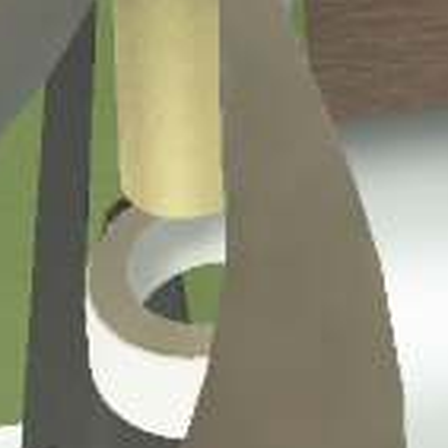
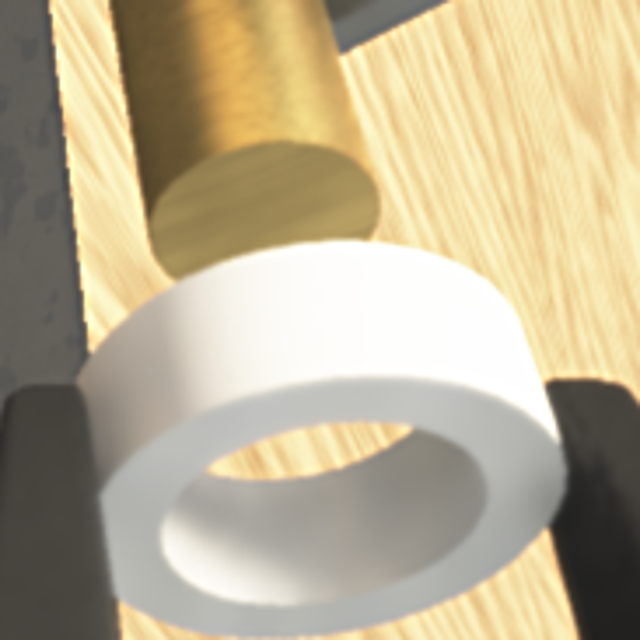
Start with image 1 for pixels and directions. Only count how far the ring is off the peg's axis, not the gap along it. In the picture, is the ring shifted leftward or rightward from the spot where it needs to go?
It's shifted rightward.
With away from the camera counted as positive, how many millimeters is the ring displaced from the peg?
0.8 mm
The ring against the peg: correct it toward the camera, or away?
toward the camera
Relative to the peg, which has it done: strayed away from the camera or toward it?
away
